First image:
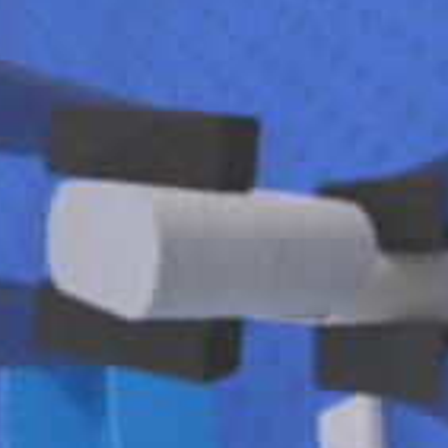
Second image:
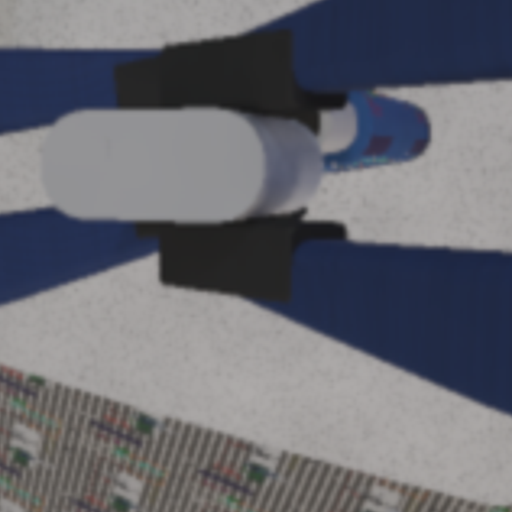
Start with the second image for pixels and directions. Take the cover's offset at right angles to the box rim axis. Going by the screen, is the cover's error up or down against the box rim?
The error is down on the screen.
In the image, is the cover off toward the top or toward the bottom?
Bottom
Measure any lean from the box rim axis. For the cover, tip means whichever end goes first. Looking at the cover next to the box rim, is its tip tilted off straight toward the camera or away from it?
Its tip is tilted off toward the camera.
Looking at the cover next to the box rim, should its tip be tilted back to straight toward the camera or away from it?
Its tip should be tilted back away from the camera.
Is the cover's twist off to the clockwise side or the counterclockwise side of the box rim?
clockwise
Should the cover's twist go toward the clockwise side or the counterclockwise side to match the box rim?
counterclockwise
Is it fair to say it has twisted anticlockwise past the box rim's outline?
No
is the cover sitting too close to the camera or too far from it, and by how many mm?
too far from the camera, 3.2 mm
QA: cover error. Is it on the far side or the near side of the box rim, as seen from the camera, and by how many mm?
Far side, 3.2 mm
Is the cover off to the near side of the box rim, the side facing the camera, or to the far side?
far
